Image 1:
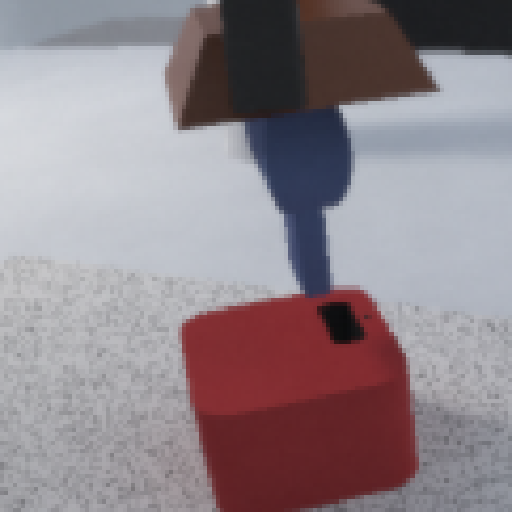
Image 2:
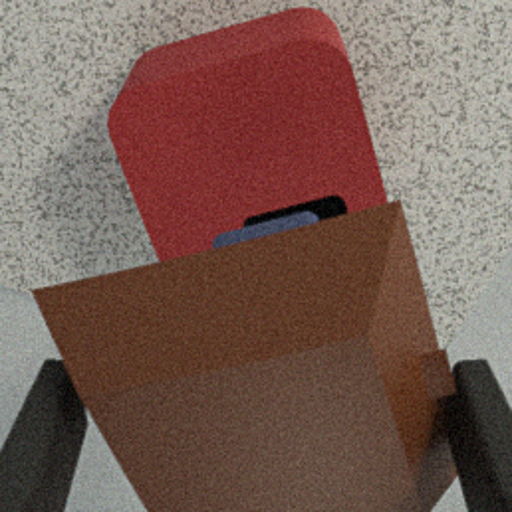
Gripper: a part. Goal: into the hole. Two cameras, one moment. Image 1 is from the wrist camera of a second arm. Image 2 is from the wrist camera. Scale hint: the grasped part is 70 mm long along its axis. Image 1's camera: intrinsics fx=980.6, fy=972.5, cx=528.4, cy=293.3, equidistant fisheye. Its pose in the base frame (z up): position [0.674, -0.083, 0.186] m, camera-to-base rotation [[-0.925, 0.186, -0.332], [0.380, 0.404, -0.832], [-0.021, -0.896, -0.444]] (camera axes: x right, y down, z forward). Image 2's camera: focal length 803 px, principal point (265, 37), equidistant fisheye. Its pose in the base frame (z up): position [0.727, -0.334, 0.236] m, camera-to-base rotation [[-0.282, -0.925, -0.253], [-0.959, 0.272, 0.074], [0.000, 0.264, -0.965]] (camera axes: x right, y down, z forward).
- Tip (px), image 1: (310, 277)
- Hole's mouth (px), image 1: (341, 321)
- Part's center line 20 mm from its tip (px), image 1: (301, 205)
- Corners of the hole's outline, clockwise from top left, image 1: (315, 305), (347, 299), (369, 339), (334, 346)
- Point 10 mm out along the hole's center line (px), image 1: (337, 288)
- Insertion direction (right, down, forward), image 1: [0.02, 0.90, 0.44]
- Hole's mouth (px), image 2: (295, 222)
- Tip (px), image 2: (267, 236)
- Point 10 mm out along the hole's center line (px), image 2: (297, 242)
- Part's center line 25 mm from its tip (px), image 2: (266, 300)
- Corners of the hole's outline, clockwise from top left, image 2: (239, 219), (342, 192), (351, 224), (250, 250)
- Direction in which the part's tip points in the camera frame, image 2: [0.01, -0.27, 0.96]
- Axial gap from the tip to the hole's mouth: 16.9 mm
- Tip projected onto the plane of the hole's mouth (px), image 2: (267, 201)
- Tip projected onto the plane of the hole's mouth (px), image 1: (318, 335)
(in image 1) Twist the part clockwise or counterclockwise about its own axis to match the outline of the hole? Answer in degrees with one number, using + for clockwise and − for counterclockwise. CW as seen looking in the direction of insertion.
0.7
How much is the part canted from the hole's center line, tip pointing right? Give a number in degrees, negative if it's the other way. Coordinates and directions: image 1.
-0.2
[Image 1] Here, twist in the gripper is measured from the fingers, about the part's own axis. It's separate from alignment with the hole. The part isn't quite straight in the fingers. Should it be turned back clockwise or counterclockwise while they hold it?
It should be turned back clockwise, 17.0 degrees.
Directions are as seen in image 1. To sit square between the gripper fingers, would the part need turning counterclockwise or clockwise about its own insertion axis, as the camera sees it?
Clockwise
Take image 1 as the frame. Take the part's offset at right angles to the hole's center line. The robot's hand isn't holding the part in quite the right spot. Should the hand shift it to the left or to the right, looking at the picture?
It should shift it to the right.
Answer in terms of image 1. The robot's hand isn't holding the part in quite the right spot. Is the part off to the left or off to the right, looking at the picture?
It's off to the left.
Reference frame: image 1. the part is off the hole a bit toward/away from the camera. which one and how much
toward, 6.0 mm
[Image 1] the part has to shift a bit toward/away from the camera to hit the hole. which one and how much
away, 6.0 mm
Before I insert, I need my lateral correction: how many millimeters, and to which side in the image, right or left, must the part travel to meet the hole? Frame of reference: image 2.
6.6 mm, right
